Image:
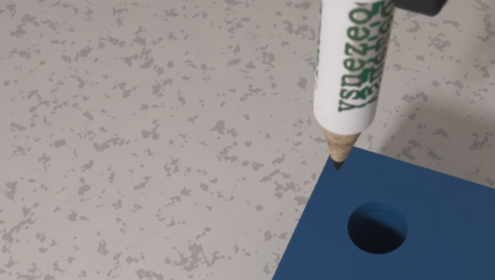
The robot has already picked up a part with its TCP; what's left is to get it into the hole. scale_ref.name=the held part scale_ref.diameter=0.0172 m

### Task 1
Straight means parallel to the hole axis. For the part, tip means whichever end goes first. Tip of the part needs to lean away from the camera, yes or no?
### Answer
No

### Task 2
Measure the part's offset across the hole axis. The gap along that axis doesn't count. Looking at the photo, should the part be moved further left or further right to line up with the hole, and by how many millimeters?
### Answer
Further right, 14 mm

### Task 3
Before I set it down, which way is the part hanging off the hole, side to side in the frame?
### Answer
Left

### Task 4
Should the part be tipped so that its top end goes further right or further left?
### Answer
left

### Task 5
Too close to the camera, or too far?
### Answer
Too far.
